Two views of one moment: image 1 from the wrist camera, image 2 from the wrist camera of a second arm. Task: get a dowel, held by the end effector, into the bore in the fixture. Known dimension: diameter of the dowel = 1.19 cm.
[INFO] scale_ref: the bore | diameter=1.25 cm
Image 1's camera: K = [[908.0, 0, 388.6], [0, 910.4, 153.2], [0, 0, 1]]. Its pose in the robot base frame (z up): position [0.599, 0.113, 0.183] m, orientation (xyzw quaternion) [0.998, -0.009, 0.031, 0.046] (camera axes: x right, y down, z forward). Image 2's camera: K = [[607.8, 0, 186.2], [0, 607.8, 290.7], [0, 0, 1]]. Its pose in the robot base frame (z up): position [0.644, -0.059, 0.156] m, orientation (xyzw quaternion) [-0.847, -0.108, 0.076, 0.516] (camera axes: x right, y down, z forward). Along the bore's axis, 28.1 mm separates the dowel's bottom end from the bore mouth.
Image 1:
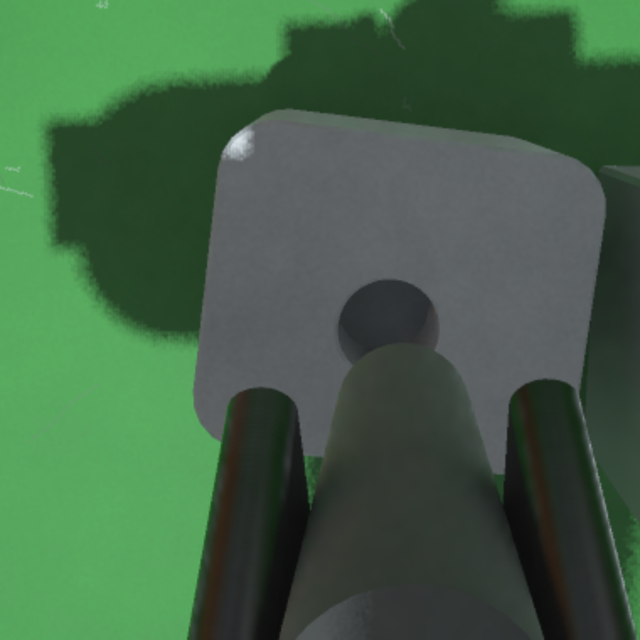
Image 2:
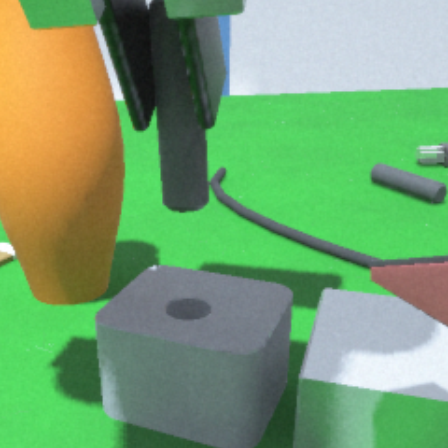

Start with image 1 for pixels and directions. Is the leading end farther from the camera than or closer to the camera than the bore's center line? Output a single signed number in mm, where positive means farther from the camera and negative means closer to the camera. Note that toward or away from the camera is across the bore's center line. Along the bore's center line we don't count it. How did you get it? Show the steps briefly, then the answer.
Image 1: leading end at (403, 404), bore at (389, 330)
Image 2: leading end at (186, 208), bore at (188, 307)
Let g be the gap along the axis, d the offset away from image 1's camera, and s the offset to the right in image 1
s ≈ -0.2 mm
In image 1 it looks 6.7 mm out along the axis: 0.29 g + 0.96 d = 6.7
In image 2 it looks 25.3 mm out along the axis: 0.88 g - 0.48 d - 0.03 s = 25.3
Solving: g = 27.9 mm, d = -1.5 mm
Answer: -1.5
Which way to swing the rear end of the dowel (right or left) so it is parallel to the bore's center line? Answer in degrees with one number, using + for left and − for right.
-3
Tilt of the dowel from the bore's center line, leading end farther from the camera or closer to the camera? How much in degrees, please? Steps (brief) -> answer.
If it were straight, the dowel would be seen about 21° from end-on
It's seen about 15° from end-on
Its rear end leans 21 - 15 = 6° closer to the camera, so its leading end points farther from the camera
Answer: 6 deg farther
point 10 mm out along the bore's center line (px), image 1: (394, 356)
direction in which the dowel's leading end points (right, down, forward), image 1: [0.01, 0.01, 1.00]
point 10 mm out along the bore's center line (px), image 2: (188, 274)
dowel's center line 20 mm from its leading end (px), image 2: (181, 127)
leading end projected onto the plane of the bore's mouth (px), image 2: (188, 305)
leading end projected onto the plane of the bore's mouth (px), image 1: (384, 320)
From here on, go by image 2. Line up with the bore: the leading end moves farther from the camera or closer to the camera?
closer
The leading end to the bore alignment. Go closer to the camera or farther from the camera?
closer
